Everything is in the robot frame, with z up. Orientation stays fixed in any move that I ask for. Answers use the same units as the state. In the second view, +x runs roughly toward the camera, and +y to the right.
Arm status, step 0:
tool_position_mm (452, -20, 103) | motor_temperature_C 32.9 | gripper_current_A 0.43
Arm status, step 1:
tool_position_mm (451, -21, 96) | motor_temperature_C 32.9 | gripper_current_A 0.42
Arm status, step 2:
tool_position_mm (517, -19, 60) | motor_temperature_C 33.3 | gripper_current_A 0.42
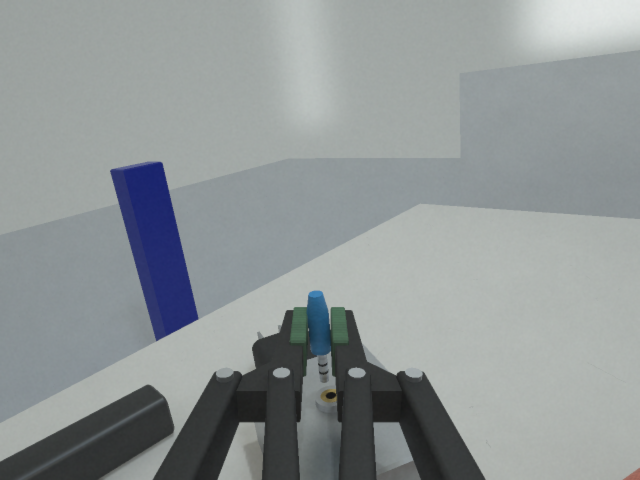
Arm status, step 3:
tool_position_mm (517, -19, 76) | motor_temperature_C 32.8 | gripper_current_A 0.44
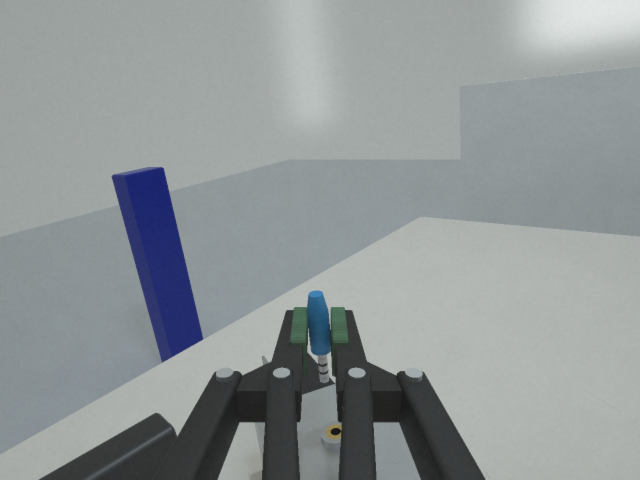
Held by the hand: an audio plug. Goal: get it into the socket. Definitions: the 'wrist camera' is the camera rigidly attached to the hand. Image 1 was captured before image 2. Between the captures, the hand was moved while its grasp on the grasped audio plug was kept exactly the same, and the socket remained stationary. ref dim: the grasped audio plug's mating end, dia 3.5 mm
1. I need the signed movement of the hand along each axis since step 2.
(0, 0, 16)
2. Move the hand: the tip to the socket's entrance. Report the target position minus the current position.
(6, 1, -19)
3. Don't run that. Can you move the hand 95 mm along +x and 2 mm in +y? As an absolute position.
(612, -17, 76)
